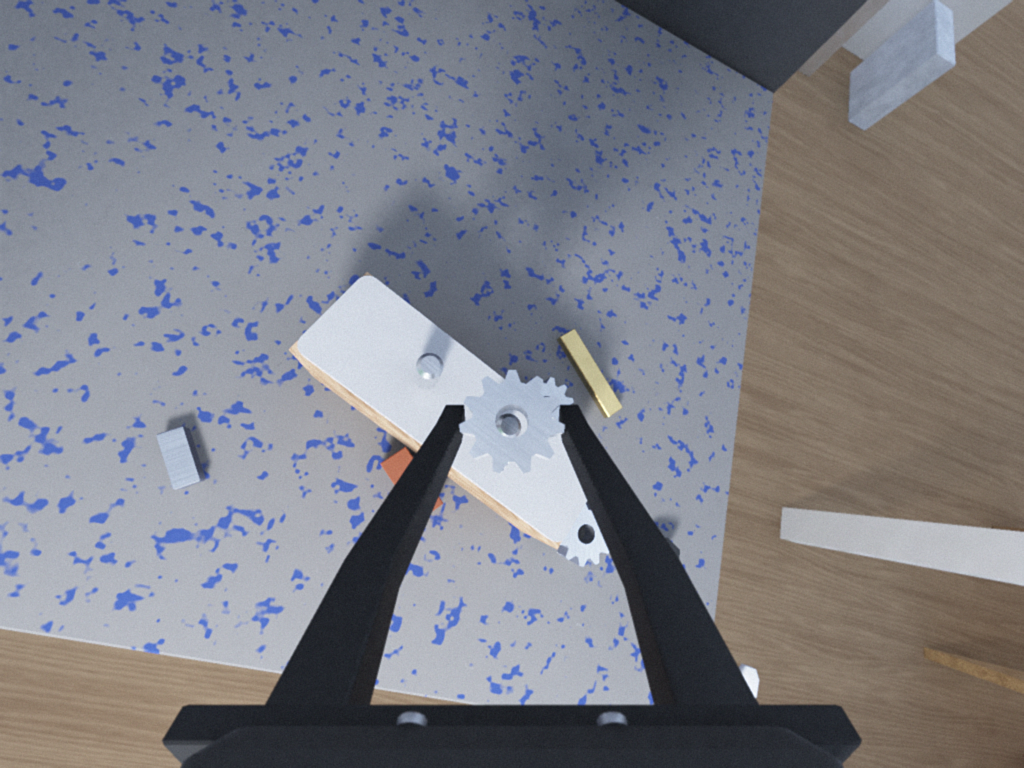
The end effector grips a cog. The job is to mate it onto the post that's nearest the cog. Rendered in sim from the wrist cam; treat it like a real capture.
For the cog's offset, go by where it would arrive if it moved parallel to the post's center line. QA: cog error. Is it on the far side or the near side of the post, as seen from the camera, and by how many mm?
Near side, 2.8 mm

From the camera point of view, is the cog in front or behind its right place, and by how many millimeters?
In front, 2.8 mm

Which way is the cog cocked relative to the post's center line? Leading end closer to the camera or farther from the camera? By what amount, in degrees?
Farther, 15 deg

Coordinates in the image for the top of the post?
(509, 426)

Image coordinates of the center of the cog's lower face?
(512, 425)

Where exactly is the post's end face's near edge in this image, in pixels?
(501, 429)

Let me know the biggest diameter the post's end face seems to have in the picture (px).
18 px

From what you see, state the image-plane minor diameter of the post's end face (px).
18 px

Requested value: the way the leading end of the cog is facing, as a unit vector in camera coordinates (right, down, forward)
[0.00, 0.21, 0.98]

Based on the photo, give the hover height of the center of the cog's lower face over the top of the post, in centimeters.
1.32 cm

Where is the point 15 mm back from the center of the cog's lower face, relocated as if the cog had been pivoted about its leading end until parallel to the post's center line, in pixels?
(521, 421)

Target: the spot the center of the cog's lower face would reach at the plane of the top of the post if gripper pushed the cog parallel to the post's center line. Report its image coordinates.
(504, 427)

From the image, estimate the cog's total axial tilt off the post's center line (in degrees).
16 deg
